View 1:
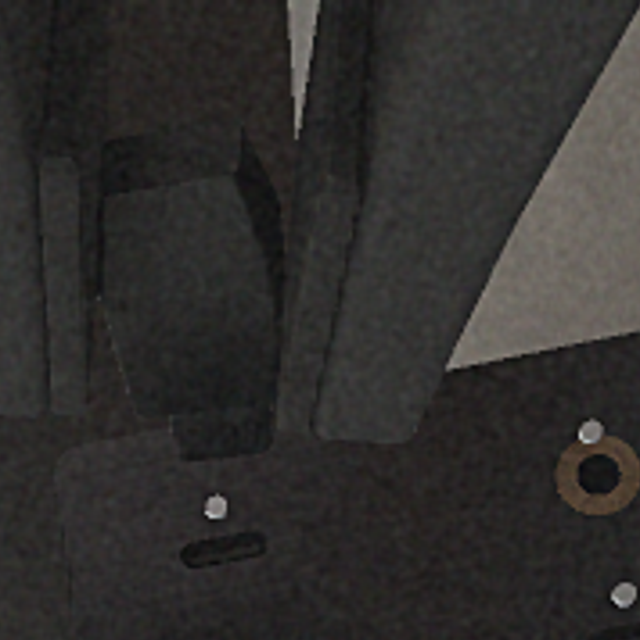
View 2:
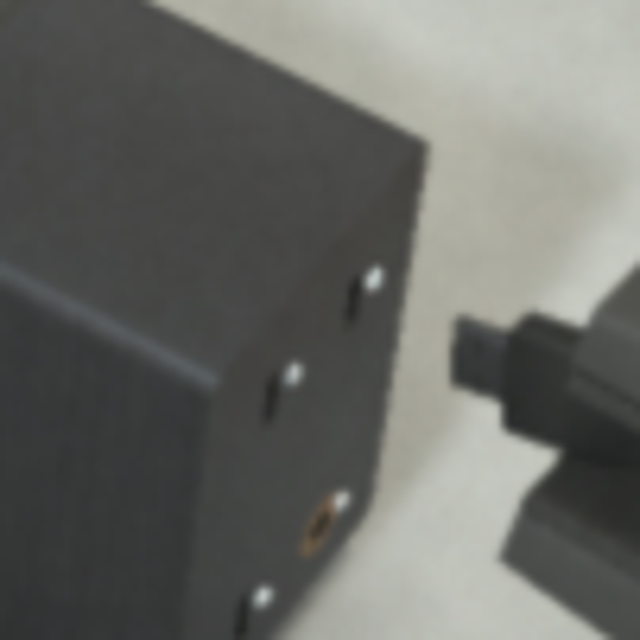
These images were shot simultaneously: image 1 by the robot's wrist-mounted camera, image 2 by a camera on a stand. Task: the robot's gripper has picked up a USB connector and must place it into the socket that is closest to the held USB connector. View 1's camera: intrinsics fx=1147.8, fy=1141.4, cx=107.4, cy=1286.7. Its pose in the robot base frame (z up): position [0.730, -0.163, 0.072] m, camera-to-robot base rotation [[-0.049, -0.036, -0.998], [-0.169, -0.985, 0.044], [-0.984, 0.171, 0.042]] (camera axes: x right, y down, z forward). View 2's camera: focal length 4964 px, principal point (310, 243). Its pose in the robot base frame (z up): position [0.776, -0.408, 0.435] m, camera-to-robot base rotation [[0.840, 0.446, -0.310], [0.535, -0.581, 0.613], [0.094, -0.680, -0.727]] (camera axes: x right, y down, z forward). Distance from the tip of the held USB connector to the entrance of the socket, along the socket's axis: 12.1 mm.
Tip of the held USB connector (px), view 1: (225, 446)
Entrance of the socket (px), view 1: (224, 549)
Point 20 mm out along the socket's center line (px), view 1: (236, 372)
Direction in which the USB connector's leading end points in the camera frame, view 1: [0.24, 0.03, 0.97]
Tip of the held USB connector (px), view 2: (455, 349)
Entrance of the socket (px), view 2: (352, 303)
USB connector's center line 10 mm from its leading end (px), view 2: (539, 379)
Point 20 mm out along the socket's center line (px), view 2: (517, 389)
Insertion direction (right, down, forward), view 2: [-0.85, -0.43, 0.30]
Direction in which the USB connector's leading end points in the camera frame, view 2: [-0.86, -0.29, 0.43]
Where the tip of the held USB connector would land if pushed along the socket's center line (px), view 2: (355, 298)
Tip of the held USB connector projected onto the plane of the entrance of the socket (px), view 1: (219, 545)
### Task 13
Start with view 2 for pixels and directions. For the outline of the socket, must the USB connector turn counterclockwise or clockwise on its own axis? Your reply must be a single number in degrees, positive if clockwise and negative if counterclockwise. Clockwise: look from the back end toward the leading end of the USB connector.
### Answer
-14.1
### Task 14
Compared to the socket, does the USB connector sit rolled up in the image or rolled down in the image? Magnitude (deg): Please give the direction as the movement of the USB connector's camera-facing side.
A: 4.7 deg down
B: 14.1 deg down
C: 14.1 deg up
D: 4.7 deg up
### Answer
C
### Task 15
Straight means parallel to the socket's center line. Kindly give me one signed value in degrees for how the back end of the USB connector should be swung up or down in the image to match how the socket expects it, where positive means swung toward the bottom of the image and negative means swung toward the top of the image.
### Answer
+7.7°
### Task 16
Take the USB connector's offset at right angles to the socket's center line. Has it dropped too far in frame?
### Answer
No
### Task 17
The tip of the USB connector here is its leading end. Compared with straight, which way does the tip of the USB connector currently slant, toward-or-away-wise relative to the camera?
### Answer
Away from the camera
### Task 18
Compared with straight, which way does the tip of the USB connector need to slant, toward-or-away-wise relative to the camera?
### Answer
Toward the camera
